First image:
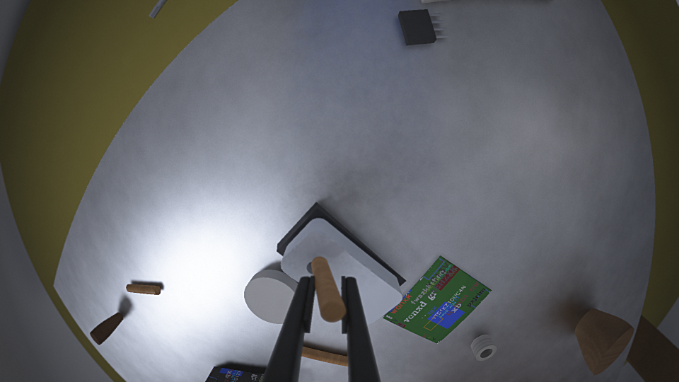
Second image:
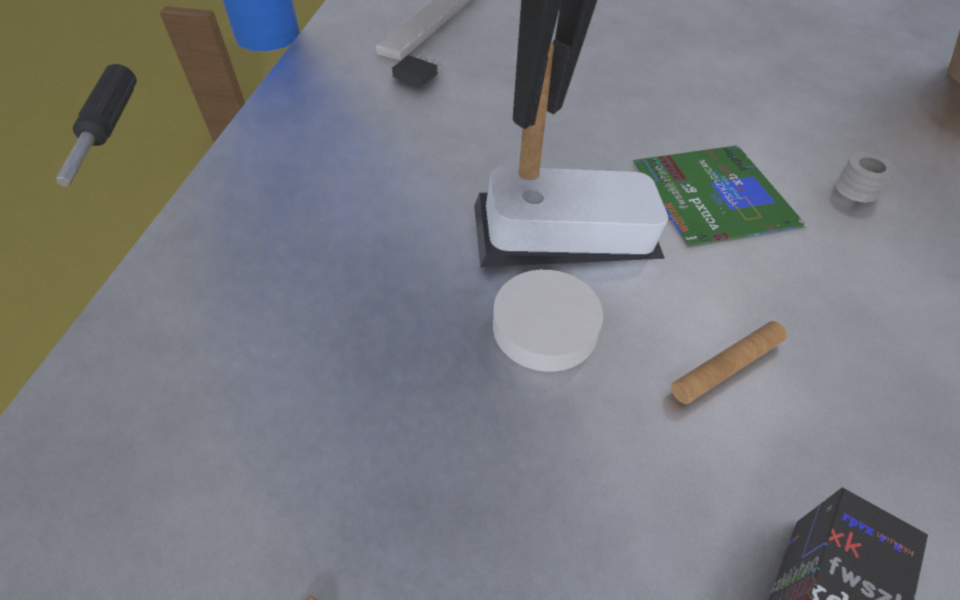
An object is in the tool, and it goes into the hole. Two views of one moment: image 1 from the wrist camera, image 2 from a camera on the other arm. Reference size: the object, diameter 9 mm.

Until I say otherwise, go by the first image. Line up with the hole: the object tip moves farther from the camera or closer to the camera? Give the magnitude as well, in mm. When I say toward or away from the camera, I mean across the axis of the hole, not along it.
Farther, 6.9 mm
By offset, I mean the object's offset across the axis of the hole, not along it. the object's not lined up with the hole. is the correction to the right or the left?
to the left
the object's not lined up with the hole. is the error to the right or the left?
to the right
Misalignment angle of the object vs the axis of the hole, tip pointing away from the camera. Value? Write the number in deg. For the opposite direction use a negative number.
15
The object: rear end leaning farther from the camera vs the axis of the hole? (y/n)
No
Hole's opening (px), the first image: [314, 268]
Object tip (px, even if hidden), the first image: [319, 263]
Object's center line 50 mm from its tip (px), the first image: [332, 309]
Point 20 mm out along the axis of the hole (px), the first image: [311, 289]
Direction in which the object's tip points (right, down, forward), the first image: [-0.16, -0.06, 0.99]
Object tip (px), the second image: [528, 176]
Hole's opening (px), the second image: [532, 196]
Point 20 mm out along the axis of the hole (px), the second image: [541, 158]
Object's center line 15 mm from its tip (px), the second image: [532, 141]
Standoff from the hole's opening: 5.2 mm
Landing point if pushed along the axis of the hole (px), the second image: [526, 186]
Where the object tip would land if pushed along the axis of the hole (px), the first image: [320, 258]
